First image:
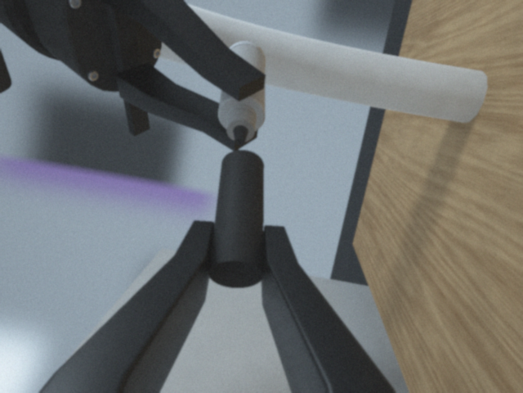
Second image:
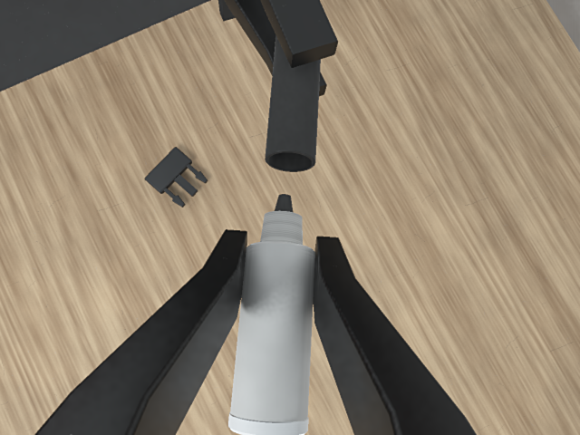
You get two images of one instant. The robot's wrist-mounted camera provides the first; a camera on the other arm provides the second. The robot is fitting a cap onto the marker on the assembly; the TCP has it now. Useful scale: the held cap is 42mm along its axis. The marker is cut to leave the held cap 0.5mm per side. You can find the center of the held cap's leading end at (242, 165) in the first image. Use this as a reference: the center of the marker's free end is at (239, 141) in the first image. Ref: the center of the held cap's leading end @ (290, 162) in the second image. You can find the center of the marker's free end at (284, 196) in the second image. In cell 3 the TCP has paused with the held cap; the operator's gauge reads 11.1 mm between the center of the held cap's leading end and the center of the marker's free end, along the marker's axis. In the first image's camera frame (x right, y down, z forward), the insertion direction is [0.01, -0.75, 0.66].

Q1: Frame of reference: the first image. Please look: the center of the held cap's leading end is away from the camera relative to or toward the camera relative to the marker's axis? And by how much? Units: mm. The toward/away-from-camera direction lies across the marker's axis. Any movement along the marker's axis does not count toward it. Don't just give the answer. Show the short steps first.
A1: The first image: leading end at (242, 165), marker at (239, 141)
The second image: leading end at (290, 162), marker at (284, 196)
Let g be the gap along the axis, d the offset away from the first image's camera, and s the offset to the right in the first image
s ≈ 1.5 mm
In the first image it looks 7.8 mm out along the axis: 0.65 g + 0.76 d - 0.01 s = 7.8
In the second image it looks 9.9 mm out along the axis: 0.94 g - 0.01 d - 0.34 s = 9.9
Solving: g = 11.1 mm, d = 0.8 mm
Answer: 0.8 mm away
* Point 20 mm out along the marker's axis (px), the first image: (237, 182)
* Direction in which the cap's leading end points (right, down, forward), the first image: [0.01, -0.75, 0.66]
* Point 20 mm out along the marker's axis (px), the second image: (289, 131)
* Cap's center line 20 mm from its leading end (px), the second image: (294, 101)
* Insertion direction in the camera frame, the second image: [-0.06, 0.95, -0.29]
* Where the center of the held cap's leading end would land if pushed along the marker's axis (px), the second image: (287, 198)
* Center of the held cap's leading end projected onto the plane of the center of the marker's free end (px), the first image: (244, 144)
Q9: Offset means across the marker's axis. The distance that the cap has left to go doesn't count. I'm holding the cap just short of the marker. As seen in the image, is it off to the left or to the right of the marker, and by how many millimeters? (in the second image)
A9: To the right, 0.9 mm
